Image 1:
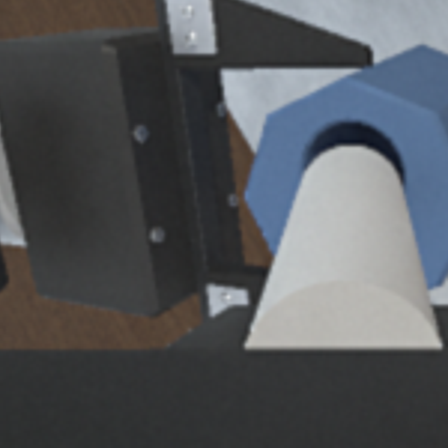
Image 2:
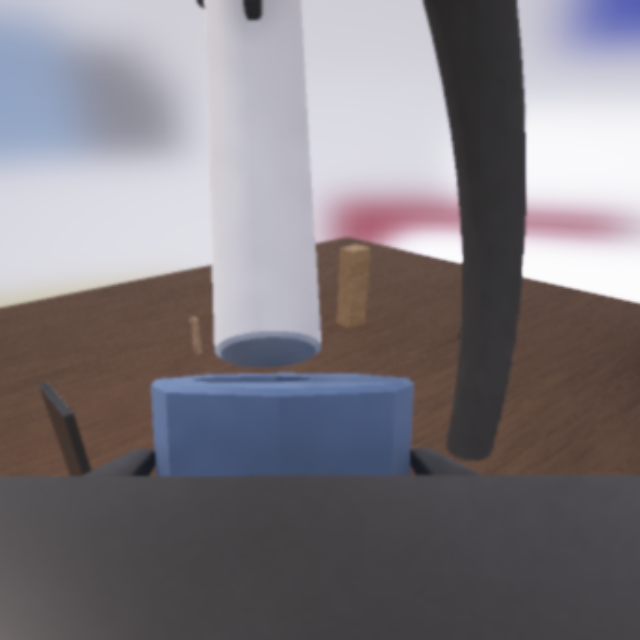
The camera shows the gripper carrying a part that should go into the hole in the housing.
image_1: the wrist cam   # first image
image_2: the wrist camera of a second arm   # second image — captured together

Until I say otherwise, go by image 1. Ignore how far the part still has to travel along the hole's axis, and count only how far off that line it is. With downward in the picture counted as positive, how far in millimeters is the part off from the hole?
+4.4 mm
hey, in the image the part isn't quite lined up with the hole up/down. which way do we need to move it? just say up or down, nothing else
up
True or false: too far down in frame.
True
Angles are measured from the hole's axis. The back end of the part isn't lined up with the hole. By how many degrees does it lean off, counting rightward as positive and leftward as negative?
+18°
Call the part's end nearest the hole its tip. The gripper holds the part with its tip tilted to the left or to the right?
The tip is tilted to the left.
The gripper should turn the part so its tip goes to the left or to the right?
So the tip goes to the right.
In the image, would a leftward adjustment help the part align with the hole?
Yes
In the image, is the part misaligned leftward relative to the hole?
No
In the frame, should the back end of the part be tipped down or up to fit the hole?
down
